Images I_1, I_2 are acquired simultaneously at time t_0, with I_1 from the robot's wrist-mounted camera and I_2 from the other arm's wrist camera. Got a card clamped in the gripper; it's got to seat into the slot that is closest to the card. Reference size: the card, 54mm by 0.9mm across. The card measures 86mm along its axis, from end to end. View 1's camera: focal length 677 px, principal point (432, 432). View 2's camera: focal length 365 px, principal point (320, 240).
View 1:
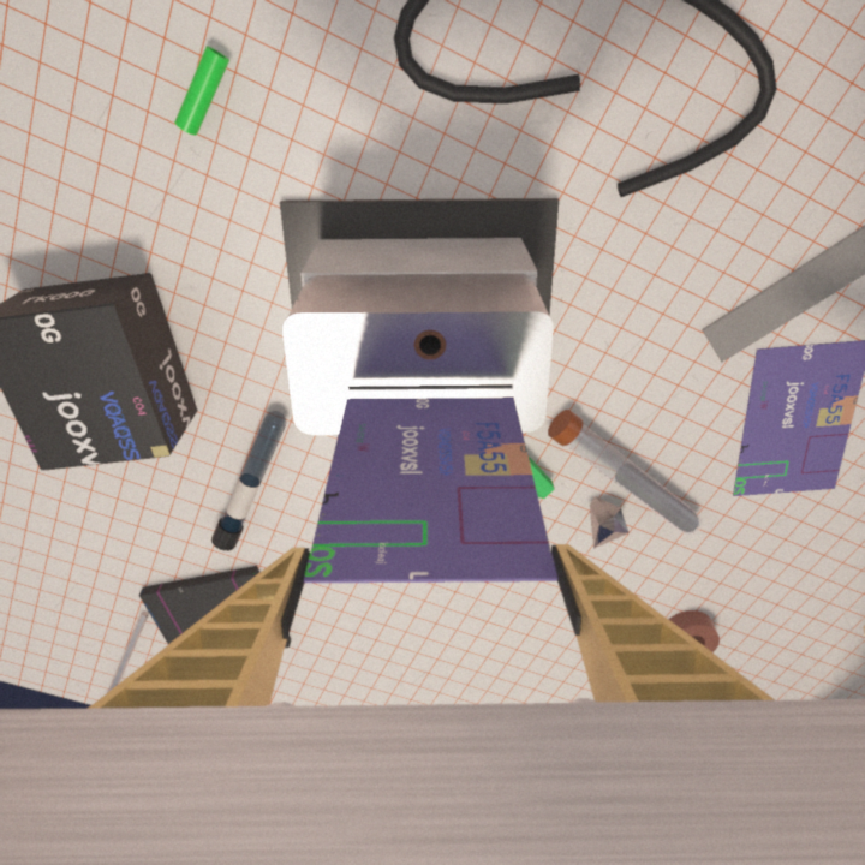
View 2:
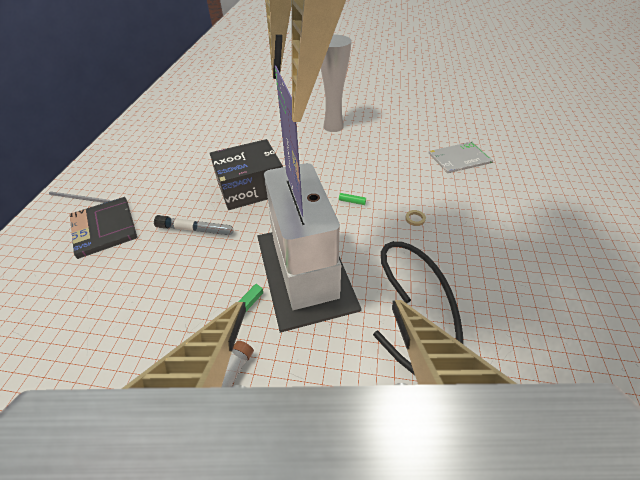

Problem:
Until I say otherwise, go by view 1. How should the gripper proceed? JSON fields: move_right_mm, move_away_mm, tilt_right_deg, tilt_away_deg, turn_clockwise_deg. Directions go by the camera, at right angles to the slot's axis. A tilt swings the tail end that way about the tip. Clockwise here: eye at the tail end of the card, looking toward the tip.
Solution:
{"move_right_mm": 0.1, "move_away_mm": 0.0, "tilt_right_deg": 0, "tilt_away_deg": 0, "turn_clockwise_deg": 0}
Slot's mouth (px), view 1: (430, 387)
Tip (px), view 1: (430, 398)
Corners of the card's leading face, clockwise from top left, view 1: (350, 397), (509, 396), (509, 398), (351, 400)
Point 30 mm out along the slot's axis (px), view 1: (431, 432)
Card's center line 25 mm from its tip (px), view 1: (430, 437)
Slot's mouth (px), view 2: (294, 201)
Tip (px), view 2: (294, 193)
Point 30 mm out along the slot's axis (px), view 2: (292, 170)
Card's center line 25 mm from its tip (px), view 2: (291, 166)
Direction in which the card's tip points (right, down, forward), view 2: [0.02, 0.68, 0.73]
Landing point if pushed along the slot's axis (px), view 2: (294, 201)
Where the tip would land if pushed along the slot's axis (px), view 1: (430, 387)

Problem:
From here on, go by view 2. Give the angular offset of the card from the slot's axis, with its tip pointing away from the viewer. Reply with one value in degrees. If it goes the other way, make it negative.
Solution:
0
